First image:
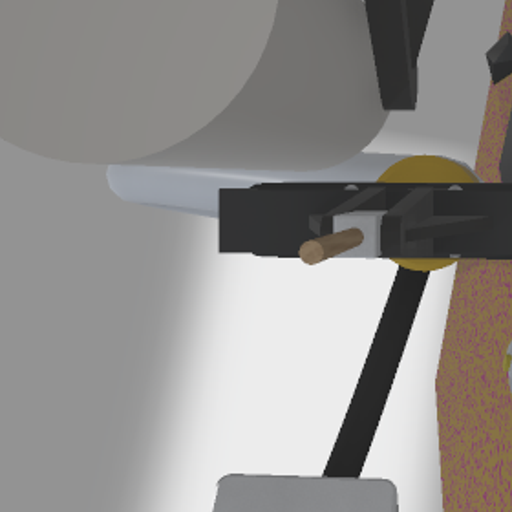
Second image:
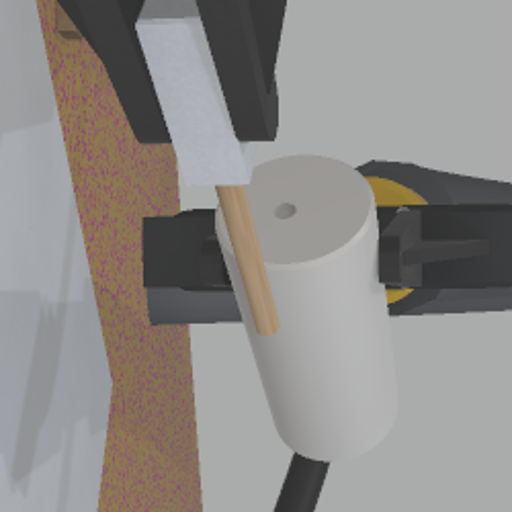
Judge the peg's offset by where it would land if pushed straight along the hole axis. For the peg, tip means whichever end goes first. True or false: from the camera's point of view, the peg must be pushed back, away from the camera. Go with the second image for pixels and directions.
True

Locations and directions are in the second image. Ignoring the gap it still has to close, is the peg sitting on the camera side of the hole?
Yes

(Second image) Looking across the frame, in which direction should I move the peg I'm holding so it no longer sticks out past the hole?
To the right.
